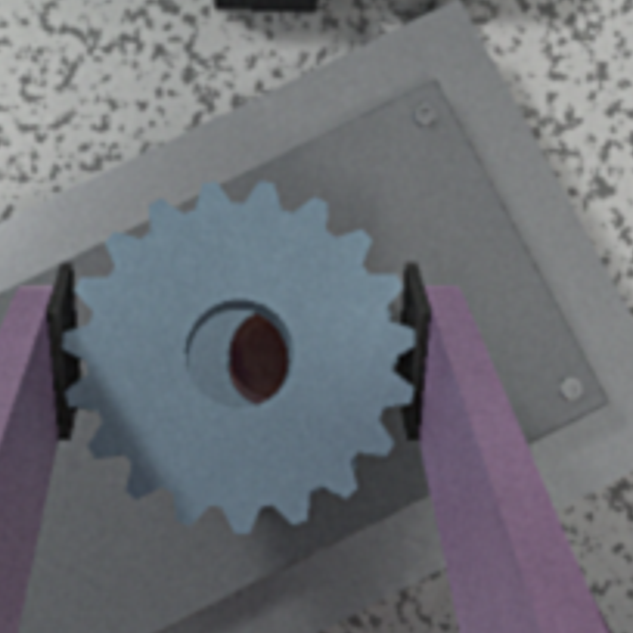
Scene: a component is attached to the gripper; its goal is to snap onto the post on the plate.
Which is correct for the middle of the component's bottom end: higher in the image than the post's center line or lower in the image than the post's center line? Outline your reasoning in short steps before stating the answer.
Leading end at [238, 360], post at [274, 352]
Gap along the axis ≈ 11.4 mm
Pushed straight on, it lands at [238, 366]
Its miss has a component of 13.8 px toward the bottom of the picture
Scale that way ≈ 6.76 px/mm
Offset = 13.8 / 6.76 = 2.0 mm
Final answer: Lower

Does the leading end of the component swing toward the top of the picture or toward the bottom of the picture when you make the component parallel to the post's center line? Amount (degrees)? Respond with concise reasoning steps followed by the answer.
Leading end at [238, 360]
10 mm back along its center line: [239, 354]
If it were straight, that would be at [238, 354]
The difference has a component of 0.1 px toward the top of the picture
At about 7.72 px/mm, that's 0.1 / 7.72 = 0.0 mm
Its rear end leans asin(0.0 / 10) = 0° that way
Final answer: 0°

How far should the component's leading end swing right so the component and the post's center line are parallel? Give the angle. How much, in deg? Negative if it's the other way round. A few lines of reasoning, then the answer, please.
Leading end at [238, 360]
10 mm back along its center line: [239, 354]
If it were straight, that would be at [238, 354]
The difference has a component of 1.0 px right
At about 7.74 px/mm, that's 1.0 / 7.74 = 0.1 mm
Its rear end leans asin(0.1 / 10) = 1° that way, so its leading end points left
Final answer: 1

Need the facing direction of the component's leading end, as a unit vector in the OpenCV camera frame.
[-0.01, 0.11, 0.99]

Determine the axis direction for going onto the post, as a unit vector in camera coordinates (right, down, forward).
[0.00, 0.11, 0.99]

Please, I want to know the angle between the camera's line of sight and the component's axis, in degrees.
5°

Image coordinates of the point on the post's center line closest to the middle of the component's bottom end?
[276, 345]

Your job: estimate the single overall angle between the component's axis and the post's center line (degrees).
1°
